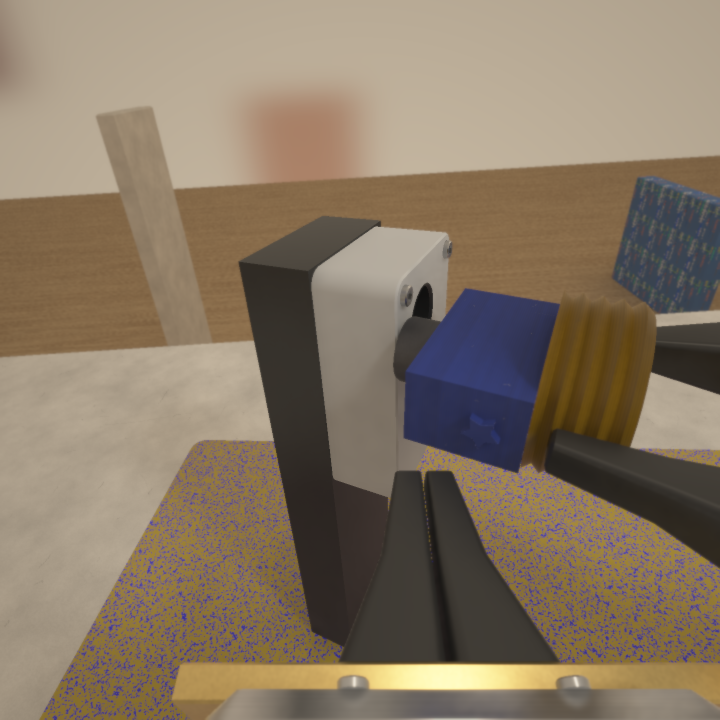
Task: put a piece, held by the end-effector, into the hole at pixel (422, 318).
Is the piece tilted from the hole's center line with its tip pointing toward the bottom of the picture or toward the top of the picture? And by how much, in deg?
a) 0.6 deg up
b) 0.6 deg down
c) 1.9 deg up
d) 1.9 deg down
c
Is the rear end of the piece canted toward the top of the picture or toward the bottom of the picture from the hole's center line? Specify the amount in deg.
1.9 deg down
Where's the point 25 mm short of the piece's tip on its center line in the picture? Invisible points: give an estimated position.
(489, 367)
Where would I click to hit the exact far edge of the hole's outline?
(430, 320)
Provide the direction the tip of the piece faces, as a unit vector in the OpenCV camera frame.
[-0.90, -0.22, 0.38]
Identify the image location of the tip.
(405, 348)
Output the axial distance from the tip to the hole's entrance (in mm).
0.5
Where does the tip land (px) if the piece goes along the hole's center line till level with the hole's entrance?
(403, 347)
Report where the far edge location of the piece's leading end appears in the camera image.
(414, 348)
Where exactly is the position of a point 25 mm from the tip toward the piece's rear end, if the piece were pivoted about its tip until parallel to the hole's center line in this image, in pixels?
(489, 364)
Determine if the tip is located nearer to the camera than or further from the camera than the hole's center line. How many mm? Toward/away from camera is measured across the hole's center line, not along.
13.5 mm nearer
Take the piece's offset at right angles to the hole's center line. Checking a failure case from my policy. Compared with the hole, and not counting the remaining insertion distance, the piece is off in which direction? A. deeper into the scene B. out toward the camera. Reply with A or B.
B
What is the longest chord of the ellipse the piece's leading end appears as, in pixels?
62
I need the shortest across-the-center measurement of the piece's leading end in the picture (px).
19
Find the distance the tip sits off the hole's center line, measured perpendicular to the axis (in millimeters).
16.9
